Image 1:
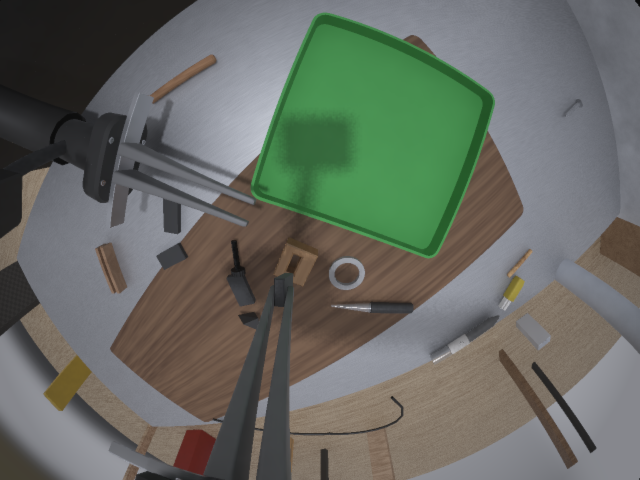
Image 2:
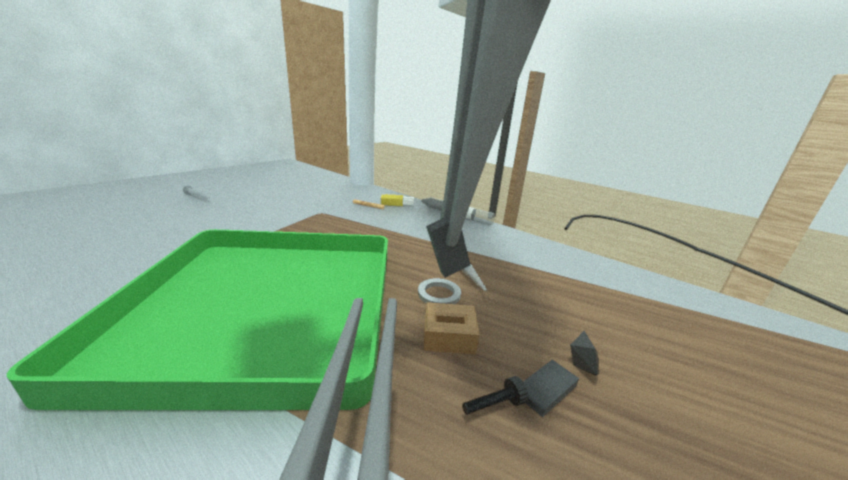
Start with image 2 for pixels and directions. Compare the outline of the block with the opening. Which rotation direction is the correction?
Clockwise

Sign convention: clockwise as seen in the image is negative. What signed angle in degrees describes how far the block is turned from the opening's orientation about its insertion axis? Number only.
23

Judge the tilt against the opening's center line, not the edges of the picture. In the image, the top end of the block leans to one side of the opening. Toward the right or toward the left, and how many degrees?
Toward the left, 17°

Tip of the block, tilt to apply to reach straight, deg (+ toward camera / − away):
14°
